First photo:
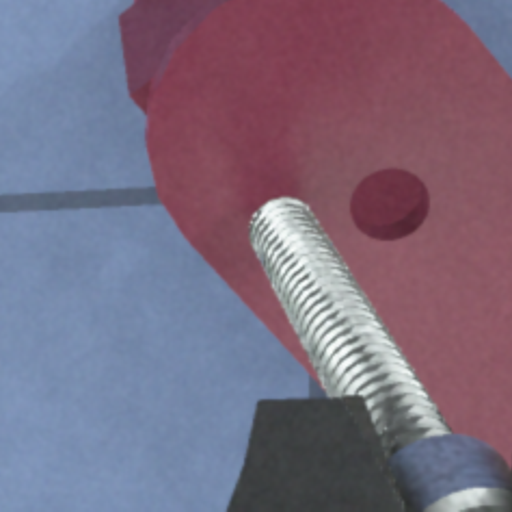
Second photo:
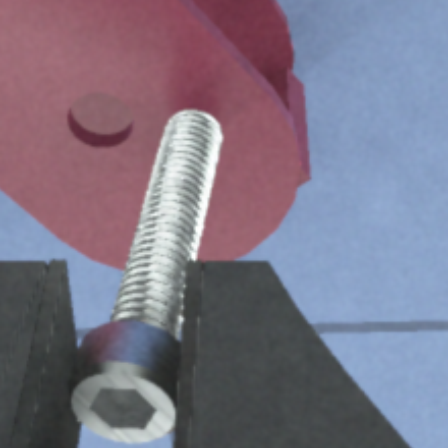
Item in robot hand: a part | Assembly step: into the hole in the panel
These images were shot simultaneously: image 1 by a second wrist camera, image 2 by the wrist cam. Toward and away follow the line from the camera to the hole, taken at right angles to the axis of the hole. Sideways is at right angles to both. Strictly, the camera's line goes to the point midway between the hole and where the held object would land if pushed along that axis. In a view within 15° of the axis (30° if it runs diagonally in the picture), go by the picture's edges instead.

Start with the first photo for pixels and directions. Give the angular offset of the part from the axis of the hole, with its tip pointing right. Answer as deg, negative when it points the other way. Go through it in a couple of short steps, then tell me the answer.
Tip at (281, 227)
20 mm back along its center line: (388, 414)
If it were straight, that would be at (348, 422)
The difference has a component of 40.0 px right
At about 18.34 px/mm, that's 40.0 / 18.34 = 2.2 mm
Its tail end leans asin(2.2 / 20) = 6° that way, so its tip points left
Answer: -6
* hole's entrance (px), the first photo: (389, 204)
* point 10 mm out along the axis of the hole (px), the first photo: (432, 284)
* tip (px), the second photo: (194, 131)
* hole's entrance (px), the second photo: (100, 120)
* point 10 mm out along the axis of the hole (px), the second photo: (87, 191)
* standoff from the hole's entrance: 2.2 mm
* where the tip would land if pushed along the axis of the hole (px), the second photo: (195, 117)
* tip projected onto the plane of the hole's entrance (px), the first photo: (275, 211)
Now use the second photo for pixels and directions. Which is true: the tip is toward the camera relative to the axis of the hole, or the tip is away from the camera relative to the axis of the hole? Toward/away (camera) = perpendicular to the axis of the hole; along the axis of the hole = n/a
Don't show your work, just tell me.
toward
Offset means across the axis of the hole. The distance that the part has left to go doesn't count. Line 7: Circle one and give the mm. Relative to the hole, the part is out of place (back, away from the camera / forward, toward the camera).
Forward, toward the camera, 1.7 mm
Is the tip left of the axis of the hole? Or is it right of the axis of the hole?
right
